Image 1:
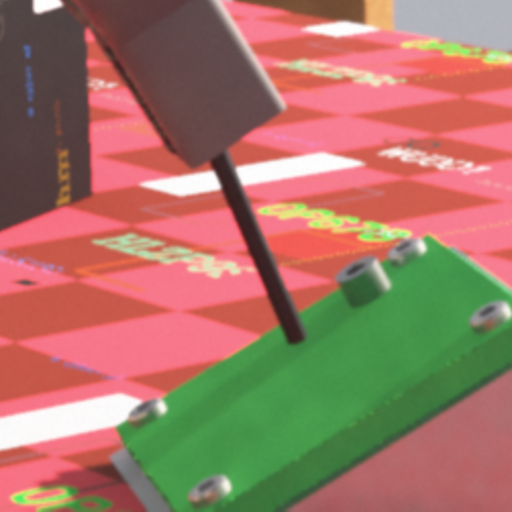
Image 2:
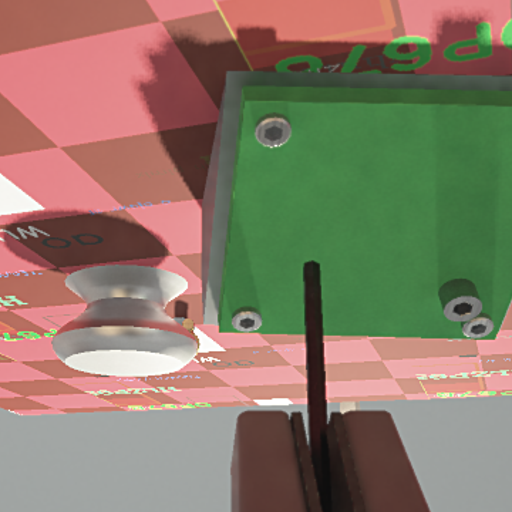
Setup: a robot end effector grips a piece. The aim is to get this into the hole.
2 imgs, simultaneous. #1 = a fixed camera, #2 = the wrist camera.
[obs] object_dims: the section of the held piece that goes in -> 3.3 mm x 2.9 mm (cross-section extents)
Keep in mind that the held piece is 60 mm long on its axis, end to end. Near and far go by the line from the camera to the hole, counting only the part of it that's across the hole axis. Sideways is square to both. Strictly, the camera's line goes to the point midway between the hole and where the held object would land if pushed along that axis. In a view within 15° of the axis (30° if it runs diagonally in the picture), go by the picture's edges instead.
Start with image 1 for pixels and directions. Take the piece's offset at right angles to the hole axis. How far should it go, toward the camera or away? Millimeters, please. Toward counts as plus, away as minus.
-34.8 mm
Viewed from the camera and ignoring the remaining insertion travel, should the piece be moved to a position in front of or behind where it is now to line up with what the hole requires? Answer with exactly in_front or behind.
behind
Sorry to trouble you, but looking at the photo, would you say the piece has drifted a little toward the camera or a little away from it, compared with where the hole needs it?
toward
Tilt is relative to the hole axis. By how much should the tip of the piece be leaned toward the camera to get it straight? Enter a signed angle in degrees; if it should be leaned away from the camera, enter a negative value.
4.0°
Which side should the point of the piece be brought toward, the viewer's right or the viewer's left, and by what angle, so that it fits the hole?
The viewer's right, 6.1°
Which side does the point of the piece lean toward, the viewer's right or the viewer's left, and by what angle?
The viewer's left, 6.1°
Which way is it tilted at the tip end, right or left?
left
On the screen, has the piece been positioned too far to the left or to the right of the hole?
It has been positioned too far to the left.
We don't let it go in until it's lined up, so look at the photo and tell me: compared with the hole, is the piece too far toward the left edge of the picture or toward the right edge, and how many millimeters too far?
Toward the left edge, 13.1 mm
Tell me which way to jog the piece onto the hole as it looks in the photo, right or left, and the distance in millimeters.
Right, 13.1 millimeters
